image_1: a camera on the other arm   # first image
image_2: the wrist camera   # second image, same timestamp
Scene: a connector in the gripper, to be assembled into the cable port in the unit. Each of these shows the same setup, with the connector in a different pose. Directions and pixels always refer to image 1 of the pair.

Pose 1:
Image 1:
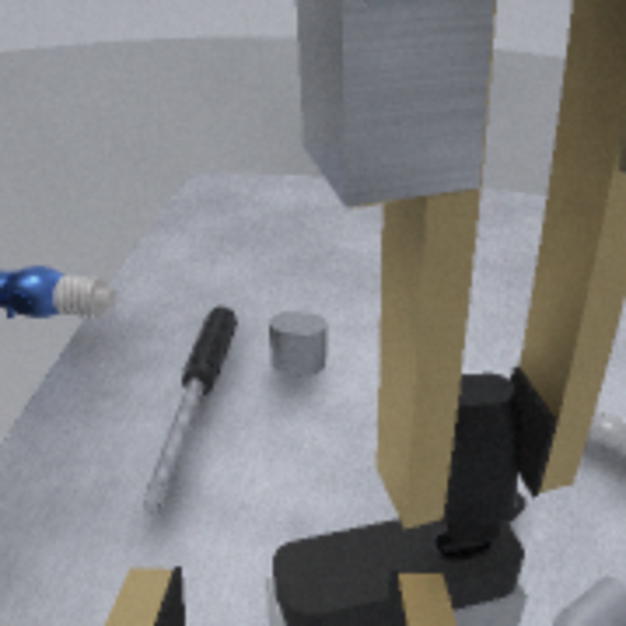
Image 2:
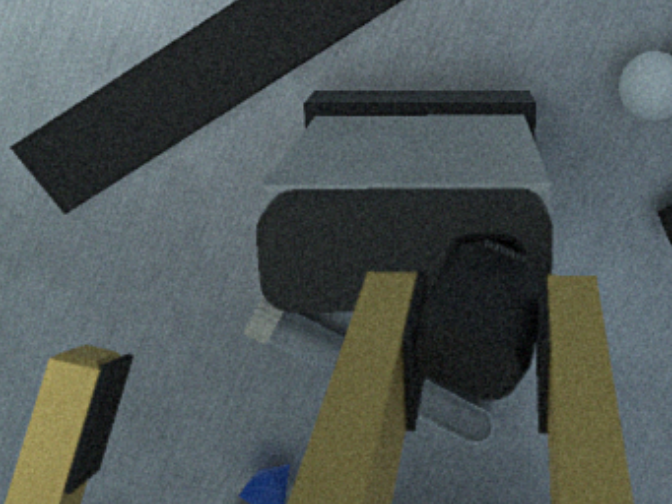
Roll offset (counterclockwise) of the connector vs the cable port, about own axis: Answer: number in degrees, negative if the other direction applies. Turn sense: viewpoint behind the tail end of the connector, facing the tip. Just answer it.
-22
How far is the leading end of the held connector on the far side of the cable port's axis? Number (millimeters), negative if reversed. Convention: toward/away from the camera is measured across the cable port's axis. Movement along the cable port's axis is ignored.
1.2
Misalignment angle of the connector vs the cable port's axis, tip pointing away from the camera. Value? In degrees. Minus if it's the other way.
6
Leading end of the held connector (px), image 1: (474, 530)
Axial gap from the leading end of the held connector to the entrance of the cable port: 2.9 mm

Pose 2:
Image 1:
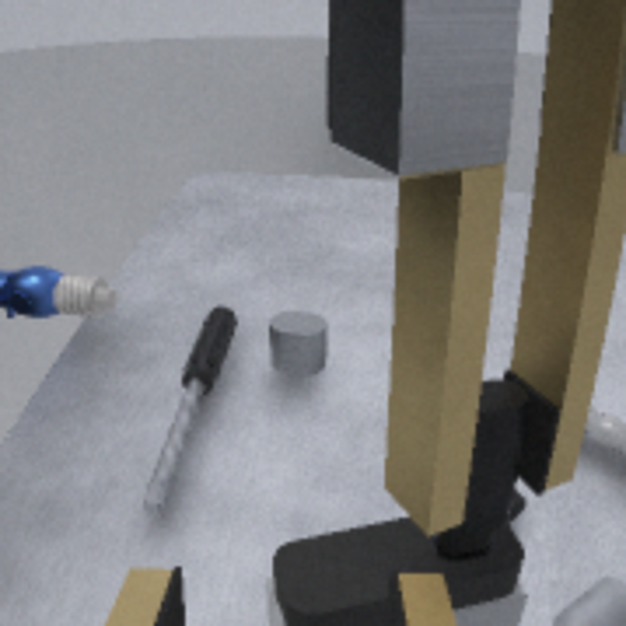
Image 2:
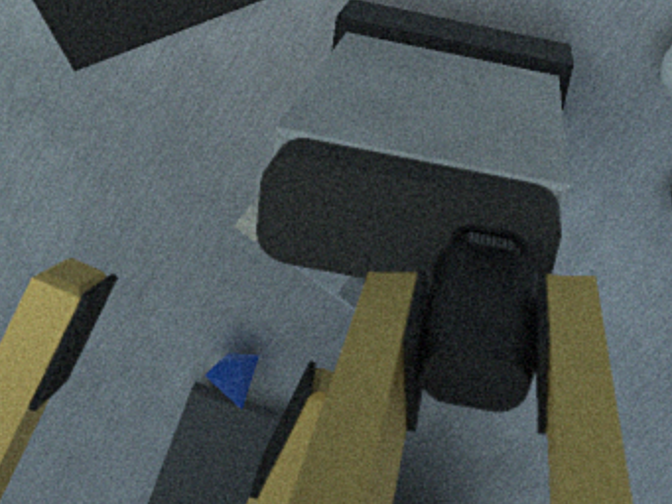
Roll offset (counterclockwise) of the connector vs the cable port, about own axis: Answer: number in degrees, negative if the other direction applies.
0
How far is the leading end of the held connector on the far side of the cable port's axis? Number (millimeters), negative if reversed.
0.0
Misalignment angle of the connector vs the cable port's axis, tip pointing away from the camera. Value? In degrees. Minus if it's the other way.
0
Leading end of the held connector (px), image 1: (463, 541)
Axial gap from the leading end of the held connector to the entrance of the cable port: 0.2 mm

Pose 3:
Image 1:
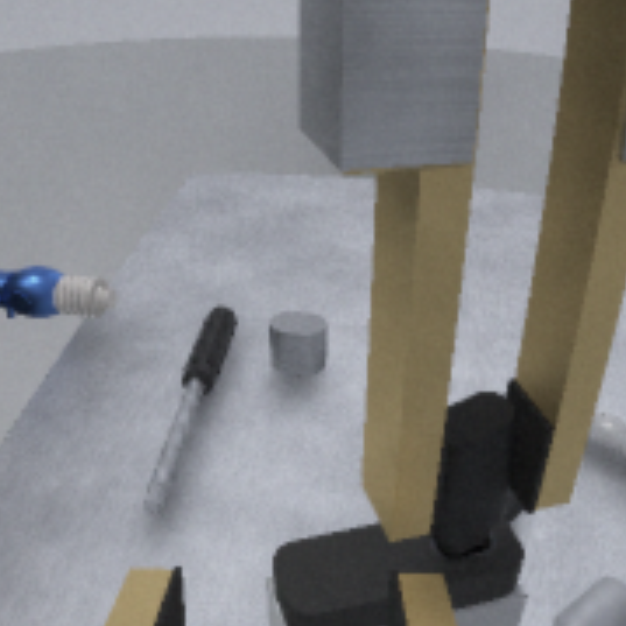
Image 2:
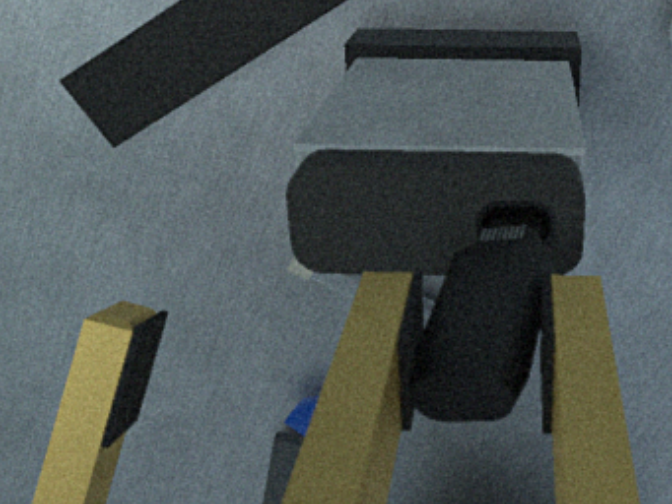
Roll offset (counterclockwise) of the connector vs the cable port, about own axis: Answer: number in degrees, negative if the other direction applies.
12
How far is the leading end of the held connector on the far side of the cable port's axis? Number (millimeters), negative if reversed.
-1.8
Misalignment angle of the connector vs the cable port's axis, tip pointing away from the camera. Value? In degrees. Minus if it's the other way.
14
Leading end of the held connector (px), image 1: (463, 535)
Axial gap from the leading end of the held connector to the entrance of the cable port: 3.7 mm

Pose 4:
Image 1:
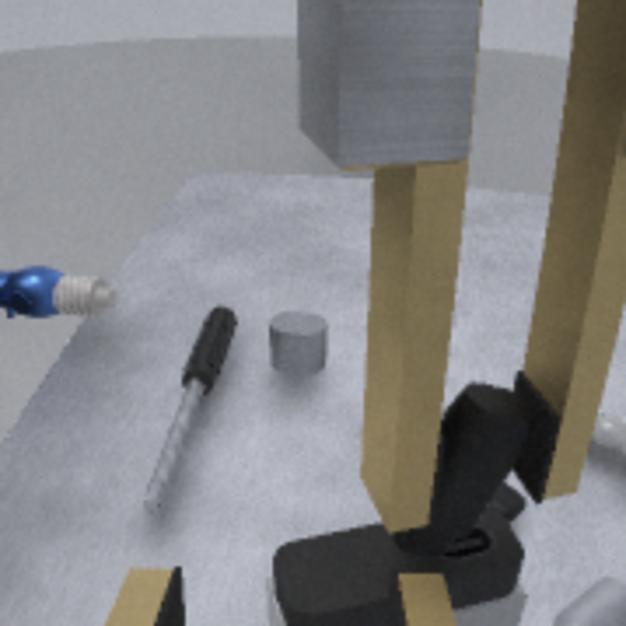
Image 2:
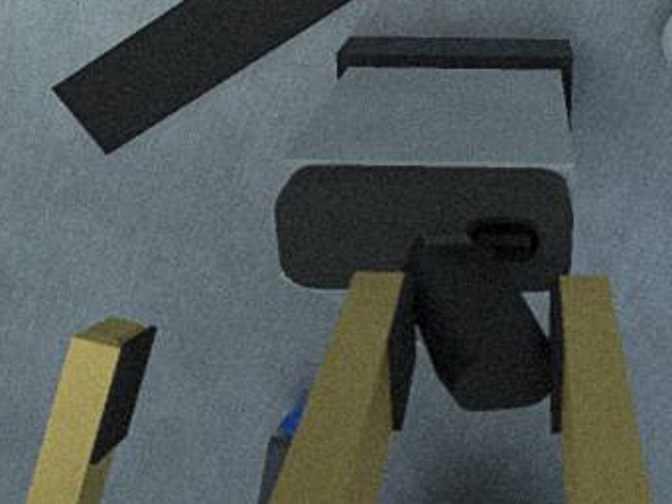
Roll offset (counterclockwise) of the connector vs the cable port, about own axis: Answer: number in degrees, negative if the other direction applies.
-7
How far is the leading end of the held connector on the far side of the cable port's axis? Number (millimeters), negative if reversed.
-5.4
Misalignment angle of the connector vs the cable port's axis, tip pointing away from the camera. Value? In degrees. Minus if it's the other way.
-5
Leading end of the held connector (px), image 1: (418, 543)
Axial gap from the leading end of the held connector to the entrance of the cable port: 3.0 mm

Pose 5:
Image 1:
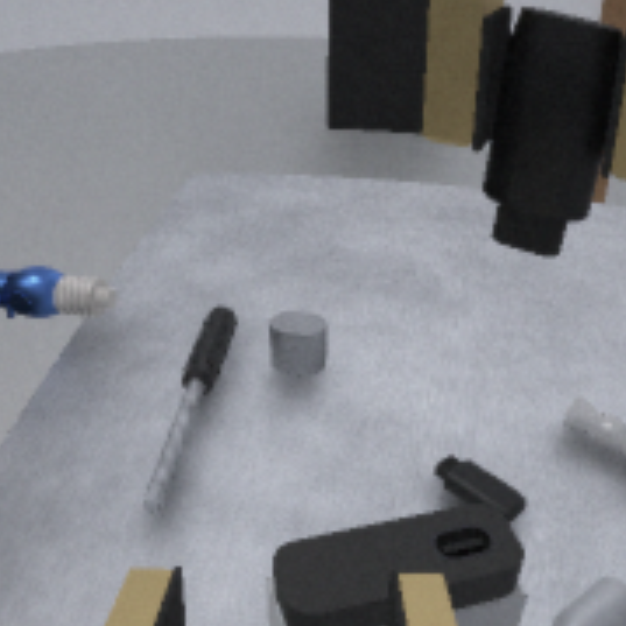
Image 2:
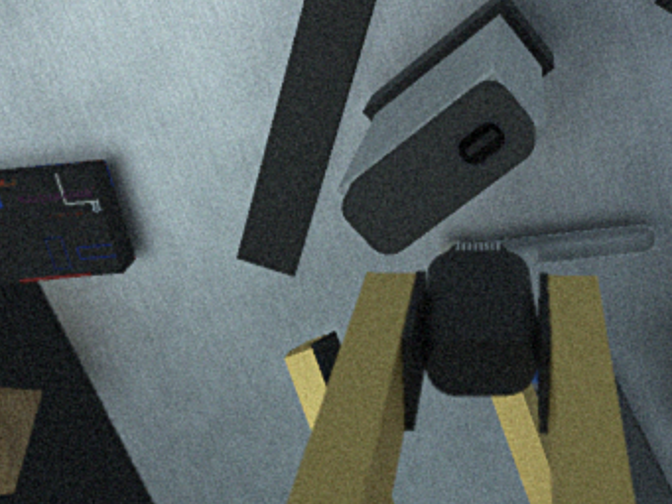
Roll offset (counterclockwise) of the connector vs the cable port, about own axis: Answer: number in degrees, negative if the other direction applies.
-40
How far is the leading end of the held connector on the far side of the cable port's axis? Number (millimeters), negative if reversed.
1.3
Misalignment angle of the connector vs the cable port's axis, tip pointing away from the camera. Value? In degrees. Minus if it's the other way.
-3
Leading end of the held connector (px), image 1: (525, 244)
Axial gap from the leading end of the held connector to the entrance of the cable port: 67.8 mm

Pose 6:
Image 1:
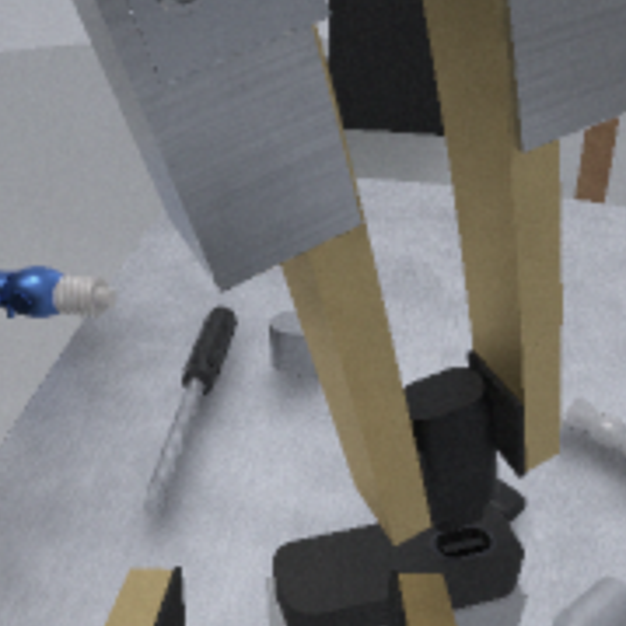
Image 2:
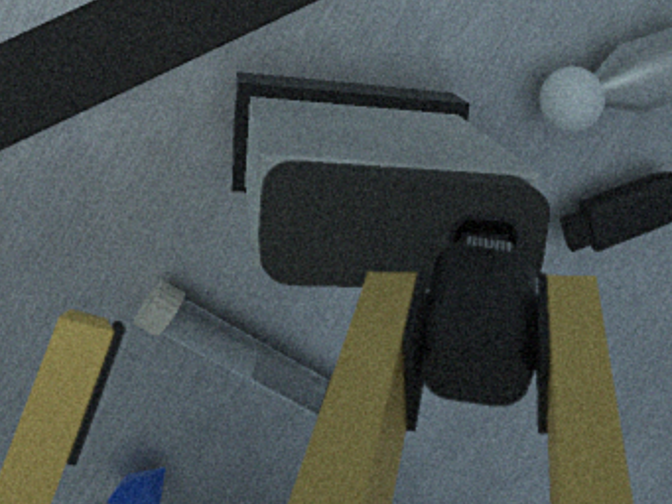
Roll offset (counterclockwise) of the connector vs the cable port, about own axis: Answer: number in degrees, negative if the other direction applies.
-1
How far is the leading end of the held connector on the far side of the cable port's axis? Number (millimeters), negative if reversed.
-1.3
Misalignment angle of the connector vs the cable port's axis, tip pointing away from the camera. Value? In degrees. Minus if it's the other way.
16
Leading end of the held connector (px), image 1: (458, 513)
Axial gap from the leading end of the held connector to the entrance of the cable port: 9.1 mm
